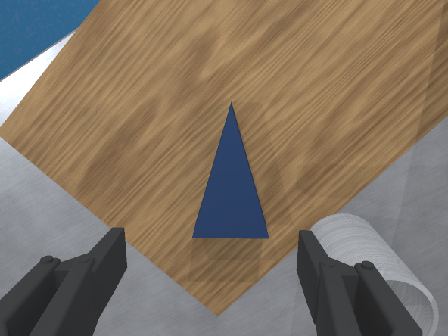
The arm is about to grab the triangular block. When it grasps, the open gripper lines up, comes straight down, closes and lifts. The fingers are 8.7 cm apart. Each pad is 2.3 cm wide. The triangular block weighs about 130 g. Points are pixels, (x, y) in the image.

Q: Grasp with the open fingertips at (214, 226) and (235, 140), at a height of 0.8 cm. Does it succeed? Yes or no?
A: No
